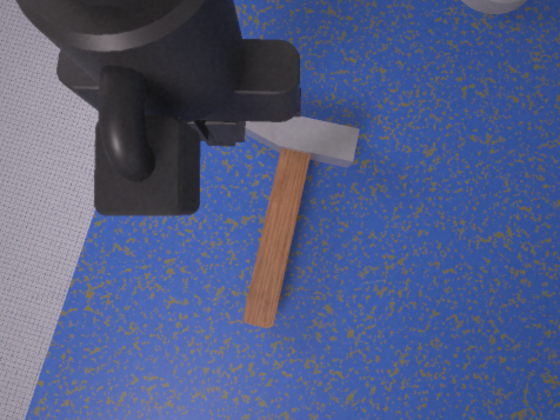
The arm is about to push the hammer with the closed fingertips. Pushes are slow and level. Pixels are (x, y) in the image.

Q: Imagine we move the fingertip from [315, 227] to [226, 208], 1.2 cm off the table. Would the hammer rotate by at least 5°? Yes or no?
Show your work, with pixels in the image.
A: In the image, it goes mostly left.
The center of mass is at [301, 146].
The push's line passes below the center of mass.
Pushing left, below the center of mass, turns it clockwise.
Answer: Yes
